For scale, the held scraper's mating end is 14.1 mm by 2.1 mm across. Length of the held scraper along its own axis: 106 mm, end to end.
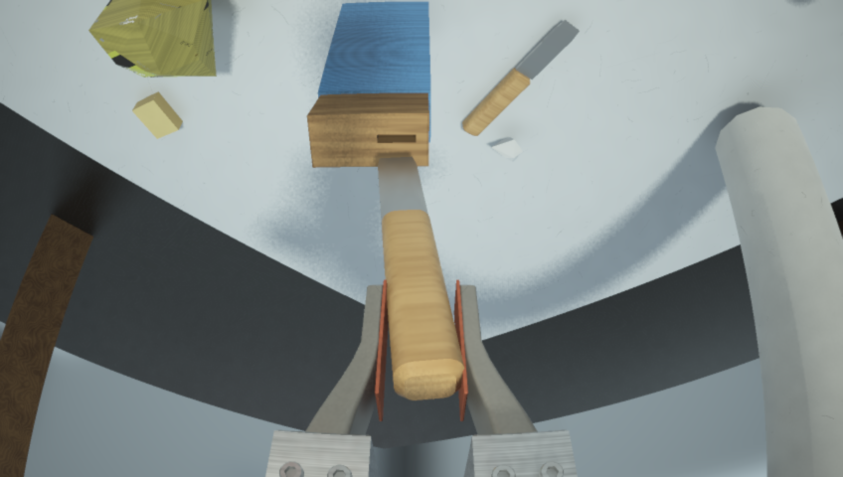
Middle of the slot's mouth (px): (396, 138)
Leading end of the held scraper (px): (396, 158)
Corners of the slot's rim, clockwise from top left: (376, 134), (416, 134), (416, 142), (377, 143)
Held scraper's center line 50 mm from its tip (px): (406, 230)
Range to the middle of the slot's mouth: 18.8 cm
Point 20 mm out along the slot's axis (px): (393, 159)
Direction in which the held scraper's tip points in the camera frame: [-0.11, -0.55, 0.83]
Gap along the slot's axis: 10.7 mm
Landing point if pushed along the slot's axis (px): (397, 147)
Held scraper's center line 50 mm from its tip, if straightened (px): (387, 231)
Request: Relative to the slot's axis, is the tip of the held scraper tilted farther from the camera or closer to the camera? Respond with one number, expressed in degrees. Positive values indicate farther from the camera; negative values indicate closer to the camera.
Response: 1
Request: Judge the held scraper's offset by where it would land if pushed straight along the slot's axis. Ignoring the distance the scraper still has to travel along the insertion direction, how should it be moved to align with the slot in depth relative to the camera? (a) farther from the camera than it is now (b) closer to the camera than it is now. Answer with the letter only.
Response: b
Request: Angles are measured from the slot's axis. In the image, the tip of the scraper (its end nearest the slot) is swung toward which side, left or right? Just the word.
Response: left
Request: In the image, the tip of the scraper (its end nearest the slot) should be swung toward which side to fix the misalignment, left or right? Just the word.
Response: right
